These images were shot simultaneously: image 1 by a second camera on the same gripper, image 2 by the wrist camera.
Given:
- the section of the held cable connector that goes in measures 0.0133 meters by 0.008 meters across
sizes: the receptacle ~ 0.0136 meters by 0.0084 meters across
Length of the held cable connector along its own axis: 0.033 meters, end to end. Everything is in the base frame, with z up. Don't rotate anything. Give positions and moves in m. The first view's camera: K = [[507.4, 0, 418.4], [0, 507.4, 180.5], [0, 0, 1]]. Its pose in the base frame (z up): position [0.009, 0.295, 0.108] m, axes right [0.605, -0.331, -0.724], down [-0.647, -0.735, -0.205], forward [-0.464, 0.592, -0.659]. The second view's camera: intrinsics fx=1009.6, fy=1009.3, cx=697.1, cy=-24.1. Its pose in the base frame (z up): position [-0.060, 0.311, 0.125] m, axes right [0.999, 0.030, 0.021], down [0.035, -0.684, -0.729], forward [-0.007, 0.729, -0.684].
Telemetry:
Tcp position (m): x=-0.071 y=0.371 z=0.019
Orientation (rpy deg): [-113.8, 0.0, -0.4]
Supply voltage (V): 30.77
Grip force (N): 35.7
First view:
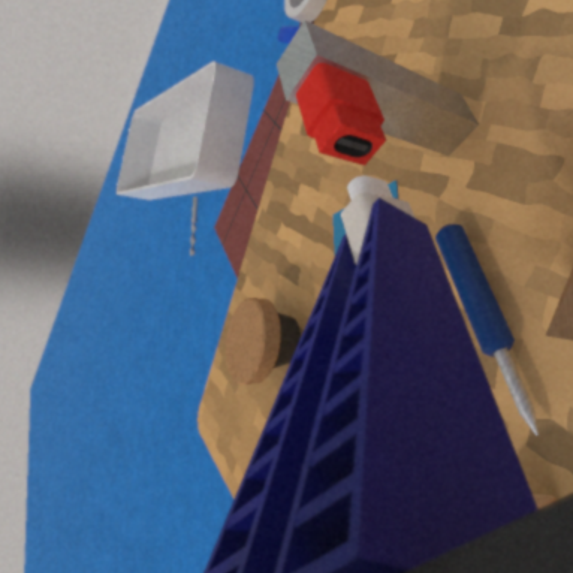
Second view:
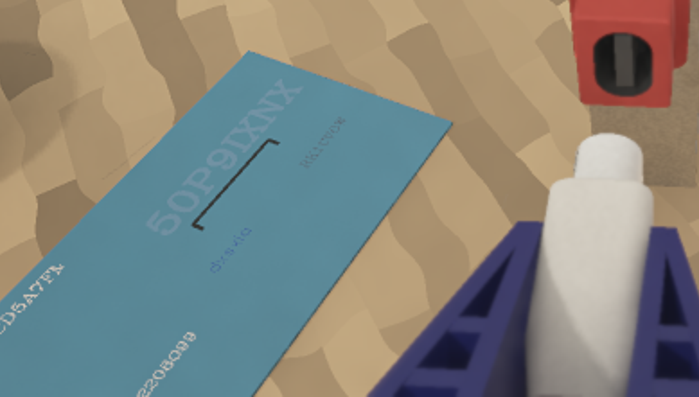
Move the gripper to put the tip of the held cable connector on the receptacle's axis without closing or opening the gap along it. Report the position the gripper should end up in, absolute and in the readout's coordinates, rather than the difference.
x=-0.071 y=0.371 z=0.019
